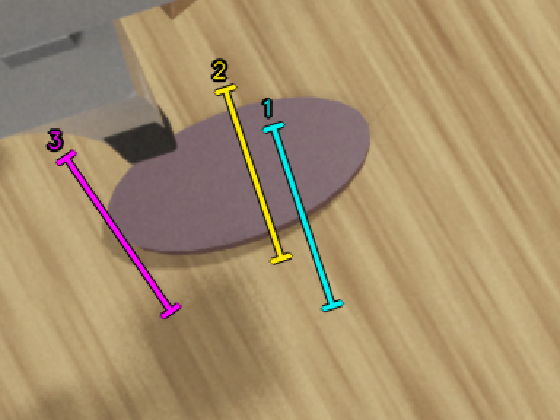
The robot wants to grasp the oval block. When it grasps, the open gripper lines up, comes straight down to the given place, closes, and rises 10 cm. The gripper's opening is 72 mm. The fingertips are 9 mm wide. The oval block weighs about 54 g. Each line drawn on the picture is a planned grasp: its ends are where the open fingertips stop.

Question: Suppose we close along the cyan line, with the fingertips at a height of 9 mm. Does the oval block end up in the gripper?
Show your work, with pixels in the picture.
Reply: Open fingertips: (273, 127) and (332, 305)
Way in: a finger hits the oval block at (280, 100).
Answer: No.
